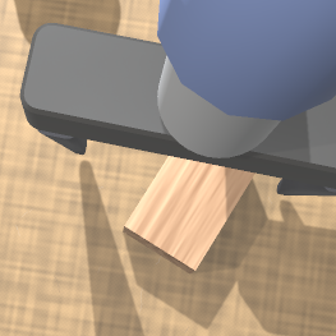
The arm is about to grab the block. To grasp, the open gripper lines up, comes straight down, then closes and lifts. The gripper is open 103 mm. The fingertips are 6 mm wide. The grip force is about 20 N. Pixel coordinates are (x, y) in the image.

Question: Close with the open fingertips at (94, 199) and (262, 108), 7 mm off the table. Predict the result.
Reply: It slips out as the fingers close.
